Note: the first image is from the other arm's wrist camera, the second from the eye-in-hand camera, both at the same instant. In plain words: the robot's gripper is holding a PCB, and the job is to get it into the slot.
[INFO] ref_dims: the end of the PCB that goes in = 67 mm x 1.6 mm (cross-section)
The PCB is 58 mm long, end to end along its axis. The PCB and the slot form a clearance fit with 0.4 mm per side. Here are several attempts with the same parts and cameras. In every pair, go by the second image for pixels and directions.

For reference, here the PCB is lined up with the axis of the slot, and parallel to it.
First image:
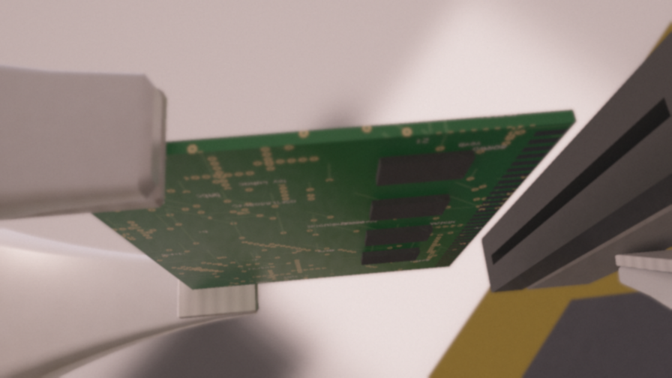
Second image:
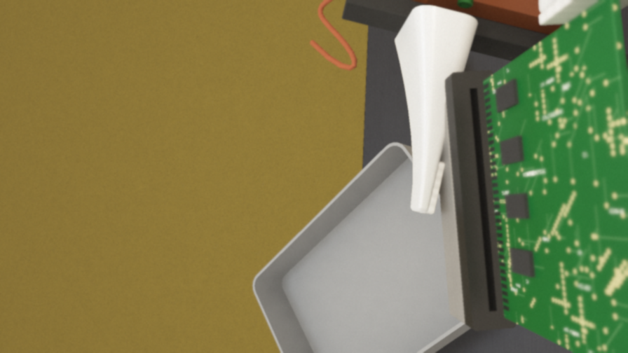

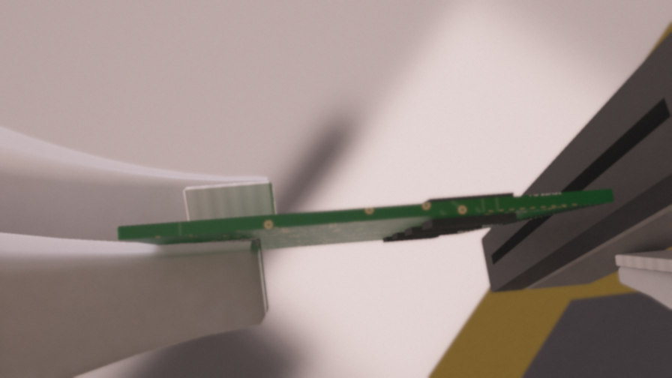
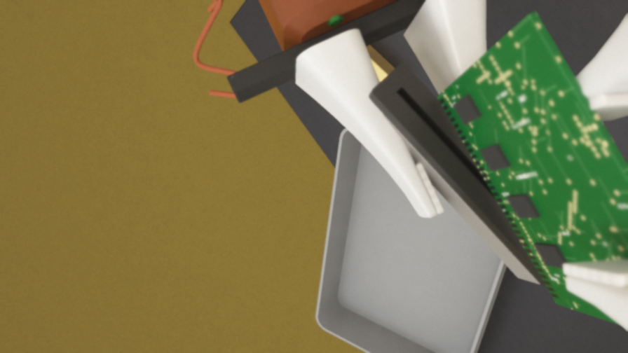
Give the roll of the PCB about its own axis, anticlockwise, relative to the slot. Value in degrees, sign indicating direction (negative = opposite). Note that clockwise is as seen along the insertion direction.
-14

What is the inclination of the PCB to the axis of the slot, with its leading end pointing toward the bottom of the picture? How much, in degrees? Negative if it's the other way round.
+1

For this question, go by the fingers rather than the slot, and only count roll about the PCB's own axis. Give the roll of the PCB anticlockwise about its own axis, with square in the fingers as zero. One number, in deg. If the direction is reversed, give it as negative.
+25

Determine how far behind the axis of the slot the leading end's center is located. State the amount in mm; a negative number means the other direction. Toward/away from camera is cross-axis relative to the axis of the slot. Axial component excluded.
+3
